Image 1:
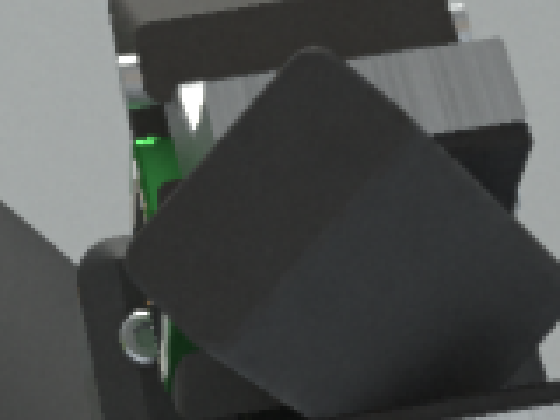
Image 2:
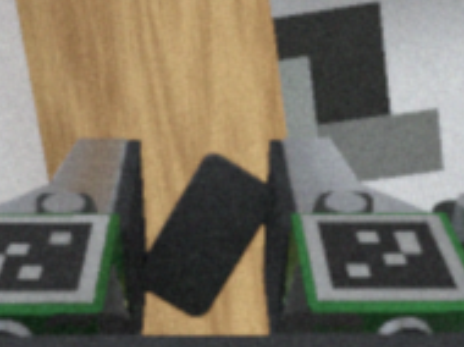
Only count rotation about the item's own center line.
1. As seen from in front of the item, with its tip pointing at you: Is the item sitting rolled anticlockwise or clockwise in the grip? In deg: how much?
Anticlockwise, 32 degrees
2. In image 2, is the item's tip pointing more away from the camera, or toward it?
Away
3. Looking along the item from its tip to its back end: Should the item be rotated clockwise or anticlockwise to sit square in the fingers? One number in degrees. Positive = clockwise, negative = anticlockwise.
32
